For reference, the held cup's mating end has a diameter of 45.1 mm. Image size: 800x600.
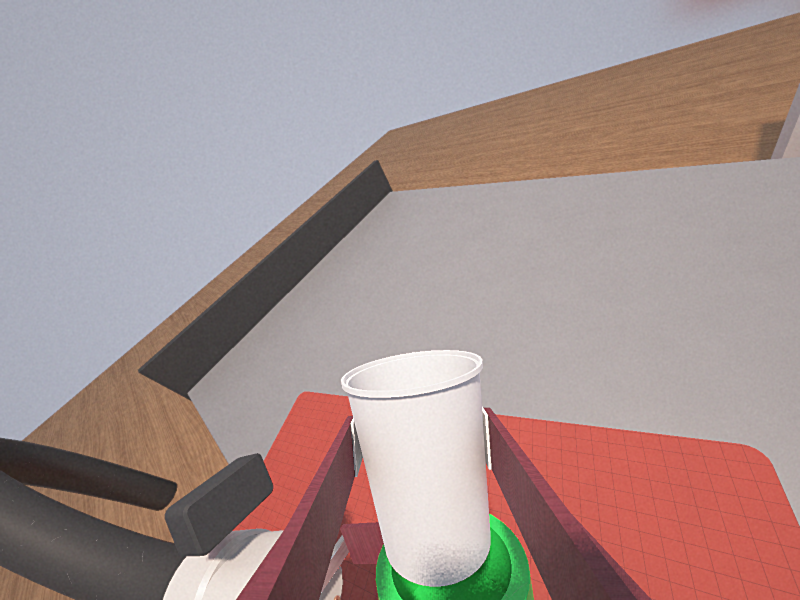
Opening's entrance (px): (449, 557)
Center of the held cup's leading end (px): (436, 534)
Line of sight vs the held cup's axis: 50.3 deg
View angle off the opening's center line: 47.5 deg
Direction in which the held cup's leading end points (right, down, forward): [0.15, 0.99, 0.02]
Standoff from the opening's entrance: 11 mm
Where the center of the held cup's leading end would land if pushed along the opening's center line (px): (440, 560)
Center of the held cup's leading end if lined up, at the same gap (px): (445, 532)
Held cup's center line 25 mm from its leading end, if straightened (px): (428, 478)
